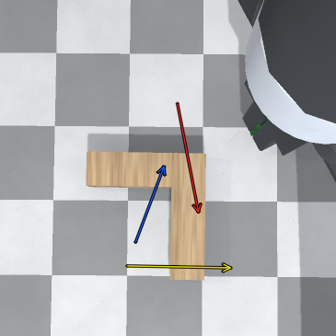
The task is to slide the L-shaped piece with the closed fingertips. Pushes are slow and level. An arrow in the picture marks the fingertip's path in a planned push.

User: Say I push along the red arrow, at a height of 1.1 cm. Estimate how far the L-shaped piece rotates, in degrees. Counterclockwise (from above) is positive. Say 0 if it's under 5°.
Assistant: -46
